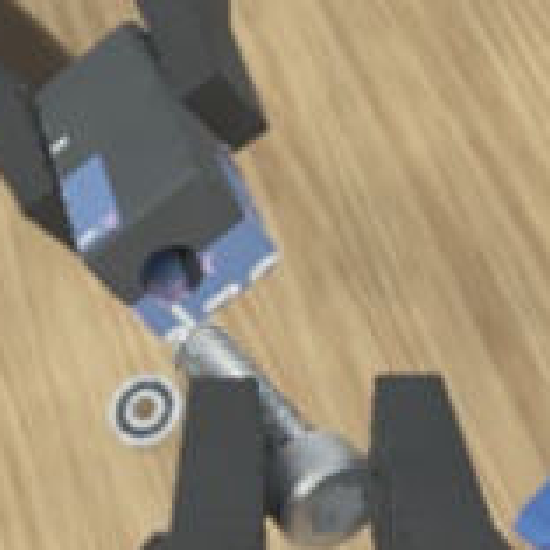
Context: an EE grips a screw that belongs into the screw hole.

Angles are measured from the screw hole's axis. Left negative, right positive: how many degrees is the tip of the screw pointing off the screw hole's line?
-12.9°
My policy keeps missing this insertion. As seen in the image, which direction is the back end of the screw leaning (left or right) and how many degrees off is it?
Right, 12.9 degrees
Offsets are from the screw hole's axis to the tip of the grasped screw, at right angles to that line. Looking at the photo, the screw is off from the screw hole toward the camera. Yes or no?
Yes
